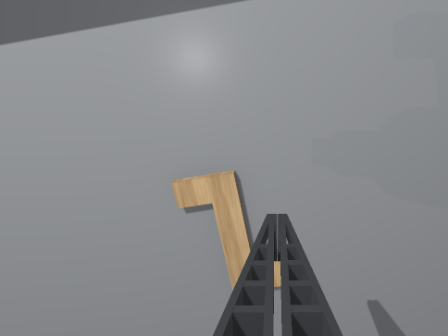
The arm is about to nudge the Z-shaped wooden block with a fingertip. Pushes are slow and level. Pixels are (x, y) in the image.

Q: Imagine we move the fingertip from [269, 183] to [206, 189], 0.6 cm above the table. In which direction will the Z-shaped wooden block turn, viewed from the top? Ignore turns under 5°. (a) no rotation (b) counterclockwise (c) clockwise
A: b
